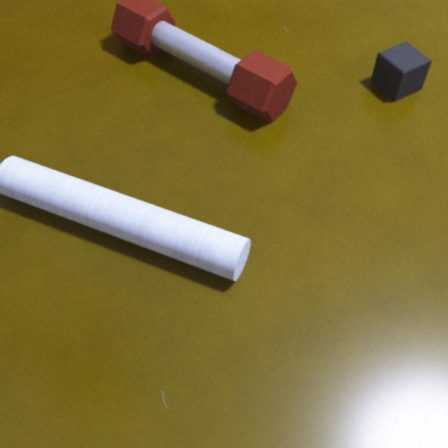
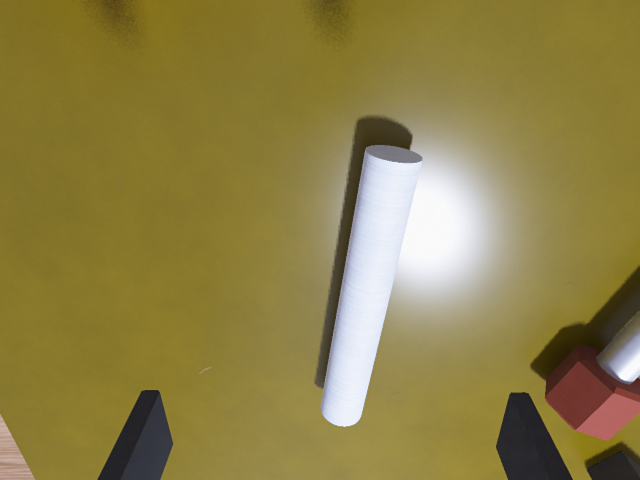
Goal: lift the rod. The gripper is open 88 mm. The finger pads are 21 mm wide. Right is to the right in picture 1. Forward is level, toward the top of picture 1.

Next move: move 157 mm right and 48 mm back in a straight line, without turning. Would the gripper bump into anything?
No.
